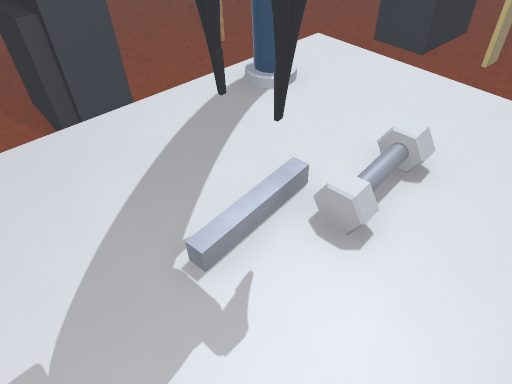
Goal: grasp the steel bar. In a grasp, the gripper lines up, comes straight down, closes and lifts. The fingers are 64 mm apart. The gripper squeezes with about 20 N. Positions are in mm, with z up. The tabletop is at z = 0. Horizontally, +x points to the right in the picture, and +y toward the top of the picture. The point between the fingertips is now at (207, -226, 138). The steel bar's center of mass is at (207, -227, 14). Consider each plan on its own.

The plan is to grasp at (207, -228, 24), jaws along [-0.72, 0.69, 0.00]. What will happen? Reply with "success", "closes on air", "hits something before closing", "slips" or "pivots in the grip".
success

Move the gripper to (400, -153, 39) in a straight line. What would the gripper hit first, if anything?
The dumbbell

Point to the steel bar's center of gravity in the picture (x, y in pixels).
(253, 208)

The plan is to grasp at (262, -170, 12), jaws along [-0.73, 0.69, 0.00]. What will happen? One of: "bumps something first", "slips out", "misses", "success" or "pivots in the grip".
pivots in the grip

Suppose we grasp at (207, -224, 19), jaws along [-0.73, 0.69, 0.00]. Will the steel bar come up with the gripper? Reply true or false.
true

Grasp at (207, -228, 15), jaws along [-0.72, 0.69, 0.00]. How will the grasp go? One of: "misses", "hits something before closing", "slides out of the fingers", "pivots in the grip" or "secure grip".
secure grip

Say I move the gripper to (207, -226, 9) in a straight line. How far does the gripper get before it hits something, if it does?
All the way

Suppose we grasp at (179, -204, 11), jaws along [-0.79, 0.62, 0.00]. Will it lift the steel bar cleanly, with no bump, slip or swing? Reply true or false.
false

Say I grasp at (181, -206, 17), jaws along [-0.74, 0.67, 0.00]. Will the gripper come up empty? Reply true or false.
true

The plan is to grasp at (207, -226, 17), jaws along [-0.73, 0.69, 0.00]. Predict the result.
It's held firmly, and lifts cleanly.

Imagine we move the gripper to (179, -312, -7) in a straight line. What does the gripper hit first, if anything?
The steel bar

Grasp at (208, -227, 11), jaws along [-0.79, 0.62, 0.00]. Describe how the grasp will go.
It's held firmly, and lifts cleanly.

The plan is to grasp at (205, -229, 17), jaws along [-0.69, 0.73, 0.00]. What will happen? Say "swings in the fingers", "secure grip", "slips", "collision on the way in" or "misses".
secure grip
